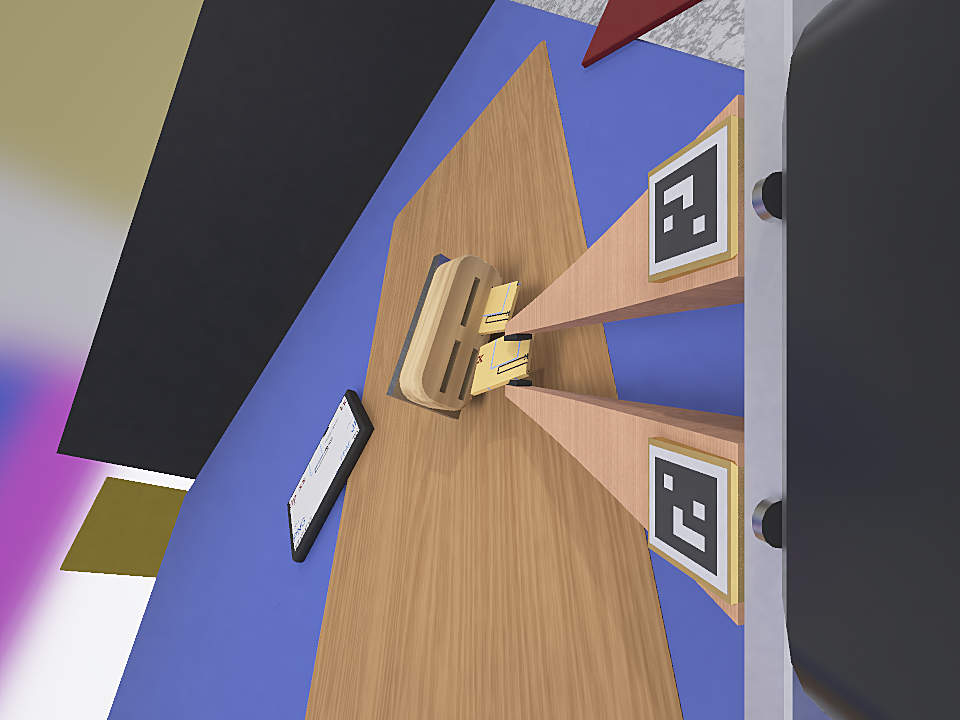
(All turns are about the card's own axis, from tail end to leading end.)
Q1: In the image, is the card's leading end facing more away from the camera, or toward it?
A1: away

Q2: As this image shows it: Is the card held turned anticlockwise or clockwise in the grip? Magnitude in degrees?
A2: clockwise, 29°
